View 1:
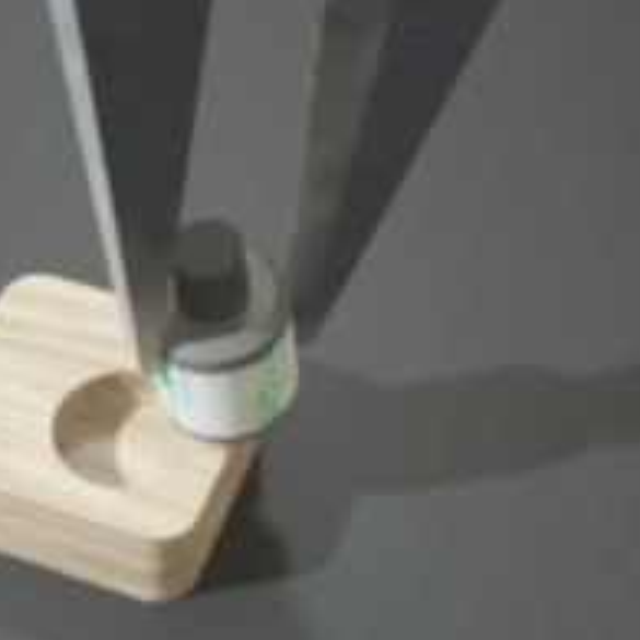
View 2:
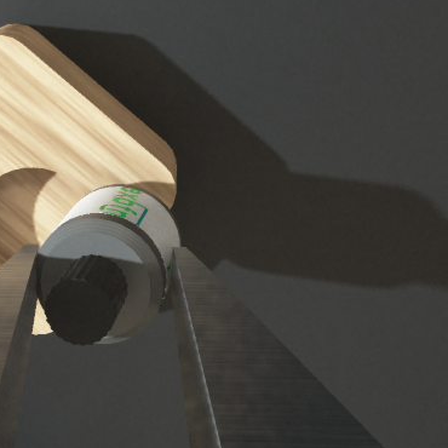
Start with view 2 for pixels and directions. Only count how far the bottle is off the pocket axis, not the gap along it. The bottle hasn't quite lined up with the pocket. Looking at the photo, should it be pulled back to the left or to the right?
It should be pulled back to the left.
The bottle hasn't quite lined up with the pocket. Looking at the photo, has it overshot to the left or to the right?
It has overshot to the right.
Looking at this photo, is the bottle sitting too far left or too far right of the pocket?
It's sitting too far right.
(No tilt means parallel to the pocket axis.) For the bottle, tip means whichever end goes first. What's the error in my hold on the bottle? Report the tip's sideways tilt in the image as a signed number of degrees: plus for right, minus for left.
7.6°
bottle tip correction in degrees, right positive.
-7.6
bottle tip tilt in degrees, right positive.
7.6
